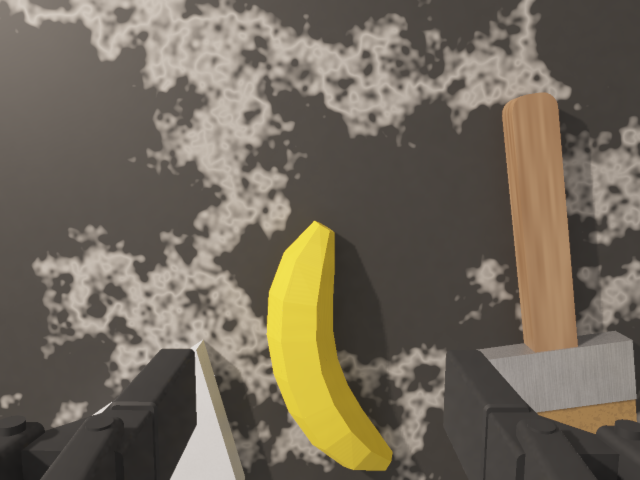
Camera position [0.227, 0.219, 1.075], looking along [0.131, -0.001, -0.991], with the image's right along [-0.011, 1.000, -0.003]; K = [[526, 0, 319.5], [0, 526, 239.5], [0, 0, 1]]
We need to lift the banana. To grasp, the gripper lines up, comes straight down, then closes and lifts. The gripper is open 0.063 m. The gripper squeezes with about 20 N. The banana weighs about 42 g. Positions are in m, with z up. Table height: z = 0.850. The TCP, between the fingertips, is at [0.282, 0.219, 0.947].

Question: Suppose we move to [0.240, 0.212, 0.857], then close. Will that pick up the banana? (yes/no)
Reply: no

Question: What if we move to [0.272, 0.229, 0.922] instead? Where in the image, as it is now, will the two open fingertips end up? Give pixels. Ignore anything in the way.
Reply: [250, 323] and [460, 325]

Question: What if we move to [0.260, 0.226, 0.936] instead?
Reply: [232, 293] and [464, 294]
